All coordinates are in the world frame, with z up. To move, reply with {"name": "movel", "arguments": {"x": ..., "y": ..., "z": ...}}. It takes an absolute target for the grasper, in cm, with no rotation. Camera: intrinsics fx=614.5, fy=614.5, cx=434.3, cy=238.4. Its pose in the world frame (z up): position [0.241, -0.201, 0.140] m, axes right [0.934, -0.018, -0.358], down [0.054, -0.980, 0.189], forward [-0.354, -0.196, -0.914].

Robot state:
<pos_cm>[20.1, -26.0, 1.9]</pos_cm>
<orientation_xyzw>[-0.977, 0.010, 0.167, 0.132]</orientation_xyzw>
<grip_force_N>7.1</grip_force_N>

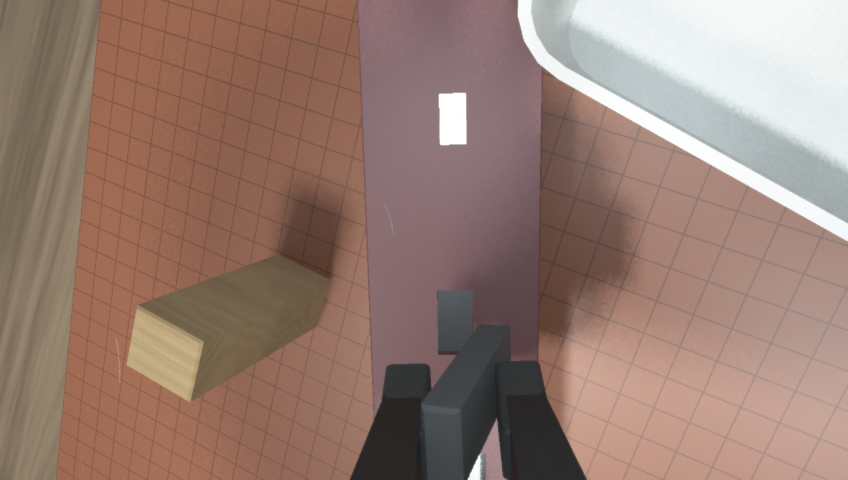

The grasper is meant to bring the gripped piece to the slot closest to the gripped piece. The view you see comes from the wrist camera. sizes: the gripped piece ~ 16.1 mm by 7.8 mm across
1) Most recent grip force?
7.1 N

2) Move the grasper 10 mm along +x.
{"name": "movel", "arguments": {"x": 21.1, "y": -26.0, "z": 1.9}}

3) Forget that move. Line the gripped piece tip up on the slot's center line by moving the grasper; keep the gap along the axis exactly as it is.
{"name": "movel", "arguments": {"x": 19.1, "y": -25.5, "z": 2.2}}
